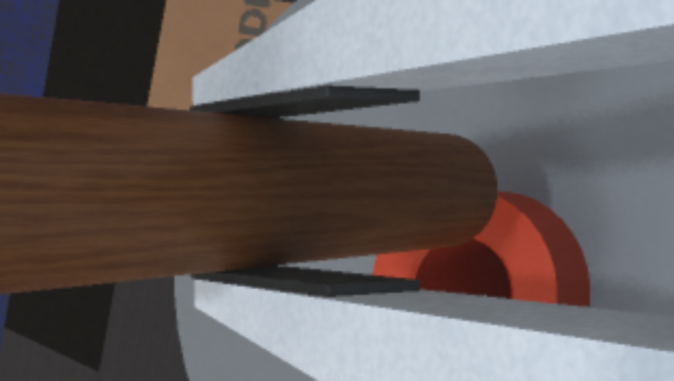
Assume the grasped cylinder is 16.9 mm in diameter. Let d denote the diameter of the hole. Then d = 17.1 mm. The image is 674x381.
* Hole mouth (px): x=458, y=290
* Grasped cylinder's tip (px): x=443, y=190
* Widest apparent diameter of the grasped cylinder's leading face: 113 px
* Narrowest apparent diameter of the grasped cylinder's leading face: 104 px
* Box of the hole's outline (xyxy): [412, 237, 508, 344]
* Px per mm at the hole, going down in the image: 6.3
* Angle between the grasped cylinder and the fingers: 65°
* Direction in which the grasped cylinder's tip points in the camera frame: [0.58, -0.03, 0.81]
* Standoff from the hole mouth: 11 mm
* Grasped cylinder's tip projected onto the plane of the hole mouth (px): x=479, y=193
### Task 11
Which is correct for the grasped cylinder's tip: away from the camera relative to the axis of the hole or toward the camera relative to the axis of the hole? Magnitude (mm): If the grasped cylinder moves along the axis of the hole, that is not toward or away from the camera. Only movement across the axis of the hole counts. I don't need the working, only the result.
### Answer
Toward, 4 mm
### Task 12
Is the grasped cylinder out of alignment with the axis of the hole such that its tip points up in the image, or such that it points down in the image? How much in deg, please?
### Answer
Up, 3°
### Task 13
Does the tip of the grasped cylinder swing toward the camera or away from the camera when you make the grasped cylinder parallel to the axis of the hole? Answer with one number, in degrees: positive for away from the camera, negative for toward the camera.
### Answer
-4
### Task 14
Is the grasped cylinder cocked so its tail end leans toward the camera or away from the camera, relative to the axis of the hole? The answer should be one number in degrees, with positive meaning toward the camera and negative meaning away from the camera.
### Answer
4
